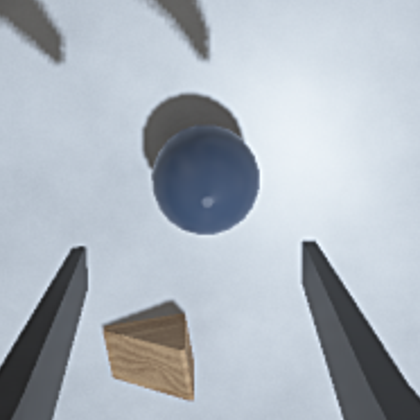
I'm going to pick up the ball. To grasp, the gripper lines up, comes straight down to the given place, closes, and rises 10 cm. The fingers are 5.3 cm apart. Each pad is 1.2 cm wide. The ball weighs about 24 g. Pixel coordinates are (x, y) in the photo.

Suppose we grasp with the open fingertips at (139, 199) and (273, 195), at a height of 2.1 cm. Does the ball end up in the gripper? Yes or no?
Yes
